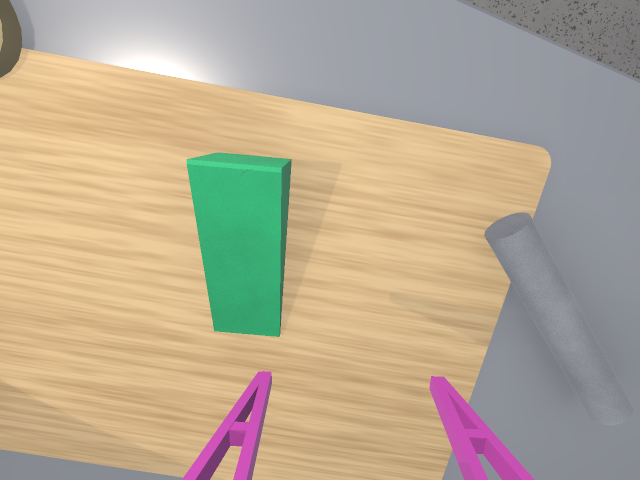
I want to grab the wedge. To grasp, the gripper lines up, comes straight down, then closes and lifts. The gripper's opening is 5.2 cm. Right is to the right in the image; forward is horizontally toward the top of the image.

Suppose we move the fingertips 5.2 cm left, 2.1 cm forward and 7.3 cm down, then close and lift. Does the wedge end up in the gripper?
Yes.
